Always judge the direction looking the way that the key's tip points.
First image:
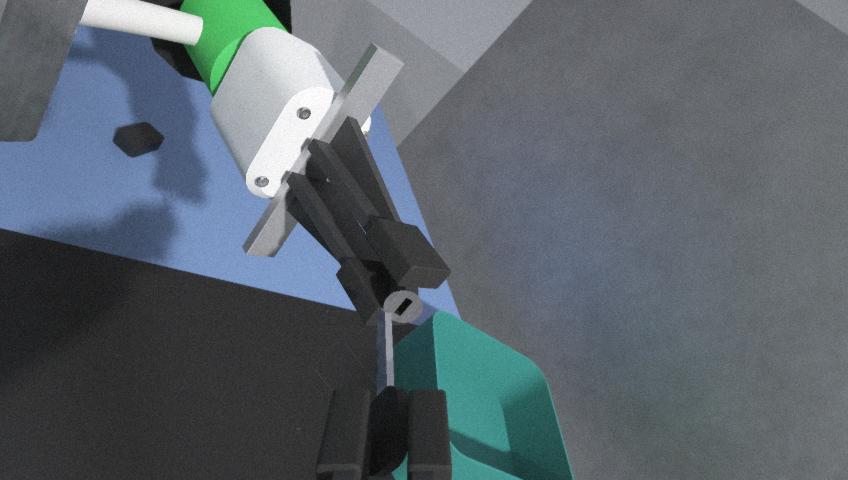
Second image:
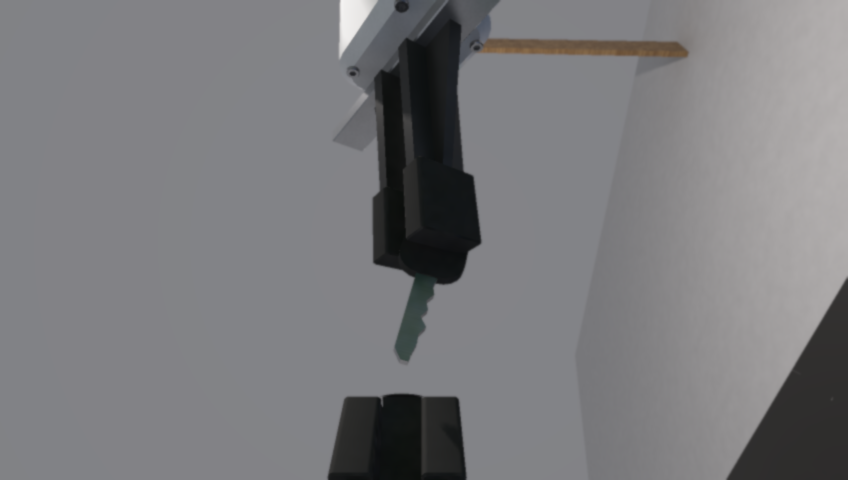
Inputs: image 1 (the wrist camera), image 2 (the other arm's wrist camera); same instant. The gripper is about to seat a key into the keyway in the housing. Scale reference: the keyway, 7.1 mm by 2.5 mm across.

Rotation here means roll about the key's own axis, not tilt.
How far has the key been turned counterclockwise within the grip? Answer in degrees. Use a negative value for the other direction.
-28
